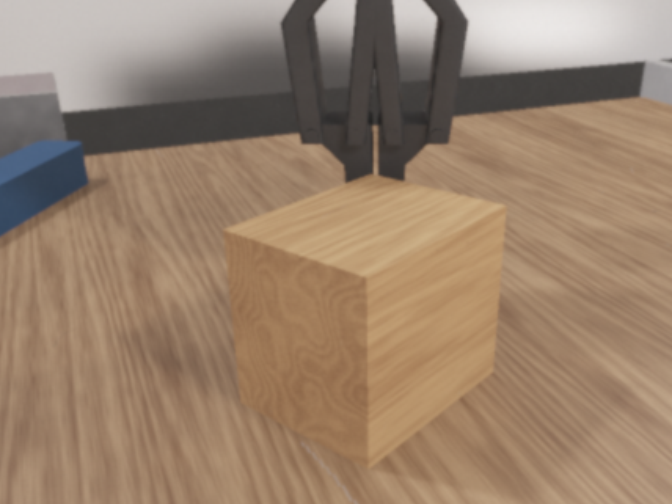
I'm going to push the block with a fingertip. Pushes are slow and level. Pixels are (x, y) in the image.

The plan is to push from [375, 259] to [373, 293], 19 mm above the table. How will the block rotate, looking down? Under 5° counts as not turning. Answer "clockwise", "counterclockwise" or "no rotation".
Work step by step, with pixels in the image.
In the image, it goes mostly down.
The center of mass is at [370, 306]. Projected to the push's height, it's at [370, 334].
The push's line passes through the center of mass.
Pushing down, through the center of mass, slides it with almost no turn.
Answer: no rotation
